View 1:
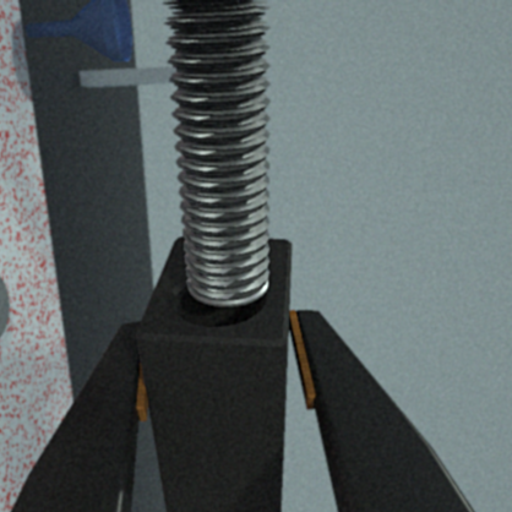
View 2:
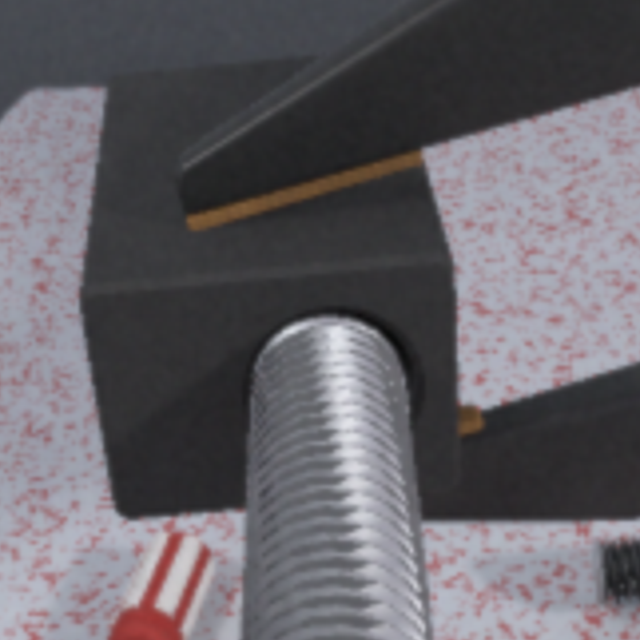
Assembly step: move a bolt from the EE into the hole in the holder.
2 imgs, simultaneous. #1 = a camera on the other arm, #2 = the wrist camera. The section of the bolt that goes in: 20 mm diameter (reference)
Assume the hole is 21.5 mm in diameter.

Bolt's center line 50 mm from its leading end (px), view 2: (335, 606)
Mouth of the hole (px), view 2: (334, 392)
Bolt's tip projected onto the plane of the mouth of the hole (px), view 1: (228, 295)
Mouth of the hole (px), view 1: (217, 296)
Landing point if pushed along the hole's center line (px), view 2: (326, 374)
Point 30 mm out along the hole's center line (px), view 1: (211, 180)
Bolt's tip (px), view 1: (228, 286)
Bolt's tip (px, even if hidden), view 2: (327, 384)
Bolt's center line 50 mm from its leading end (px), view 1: (218, 63)

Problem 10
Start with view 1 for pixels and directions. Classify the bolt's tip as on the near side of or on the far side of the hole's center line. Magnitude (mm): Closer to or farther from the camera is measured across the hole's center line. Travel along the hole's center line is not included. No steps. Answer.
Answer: Far side, 0.4 mm

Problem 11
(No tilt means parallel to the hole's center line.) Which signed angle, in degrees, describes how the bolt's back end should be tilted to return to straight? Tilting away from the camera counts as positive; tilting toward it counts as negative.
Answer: -3°

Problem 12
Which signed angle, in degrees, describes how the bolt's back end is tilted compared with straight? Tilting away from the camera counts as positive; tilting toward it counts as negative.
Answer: +3°

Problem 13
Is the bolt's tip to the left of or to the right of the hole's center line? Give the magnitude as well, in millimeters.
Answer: Right, 2.7 mm

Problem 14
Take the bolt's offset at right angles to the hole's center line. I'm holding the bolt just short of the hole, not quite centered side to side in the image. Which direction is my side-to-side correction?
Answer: Leftward.
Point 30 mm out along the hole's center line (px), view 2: (349, 511)

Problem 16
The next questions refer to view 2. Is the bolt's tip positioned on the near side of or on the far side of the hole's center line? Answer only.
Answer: Near side

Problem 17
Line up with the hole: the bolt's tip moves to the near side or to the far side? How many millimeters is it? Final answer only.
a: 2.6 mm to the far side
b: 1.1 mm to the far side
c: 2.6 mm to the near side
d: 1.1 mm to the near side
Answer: a
